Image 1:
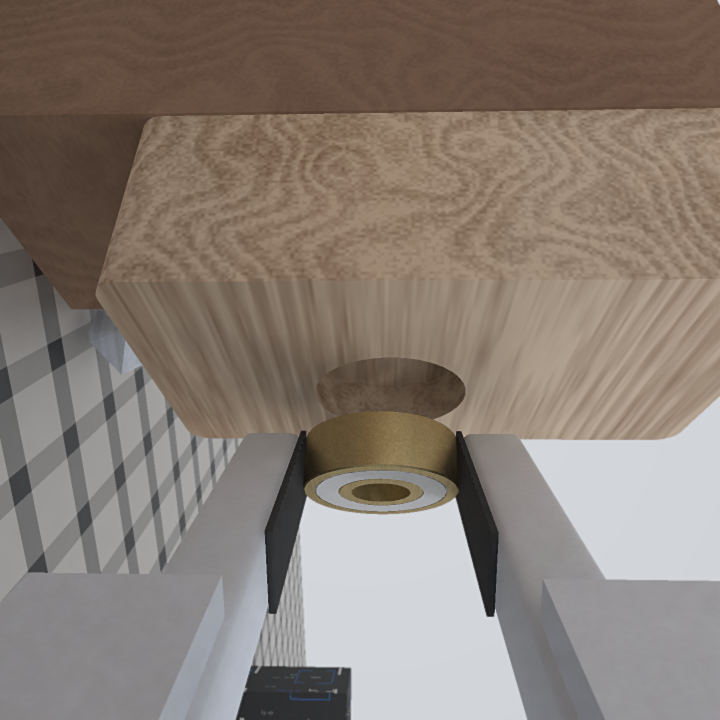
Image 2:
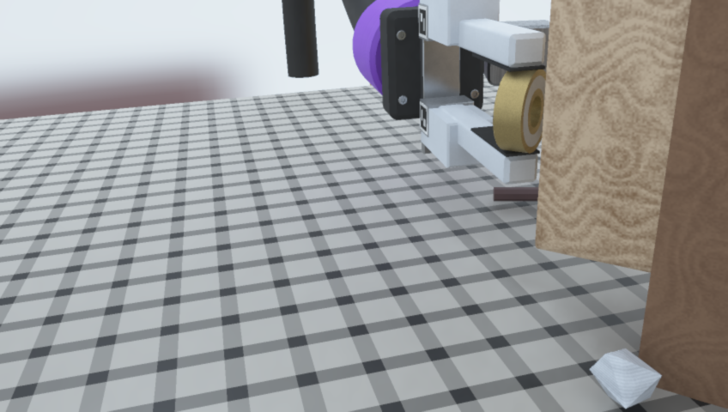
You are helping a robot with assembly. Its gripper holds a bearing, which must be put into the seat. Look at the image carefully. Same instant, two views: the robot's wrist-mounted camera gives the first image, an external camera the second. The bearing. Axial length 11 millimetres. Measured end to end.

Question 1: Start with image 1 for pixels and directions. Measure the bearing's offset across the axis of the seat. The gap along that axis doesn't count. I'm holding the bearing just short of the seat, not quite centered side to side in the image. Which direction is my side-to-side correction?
Rightward.

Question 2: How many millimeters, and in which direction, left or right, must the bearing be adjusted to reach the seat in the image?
2 mm, right

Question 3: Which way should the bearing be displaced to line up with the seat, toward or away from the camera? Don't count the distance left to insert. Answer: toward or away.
toward
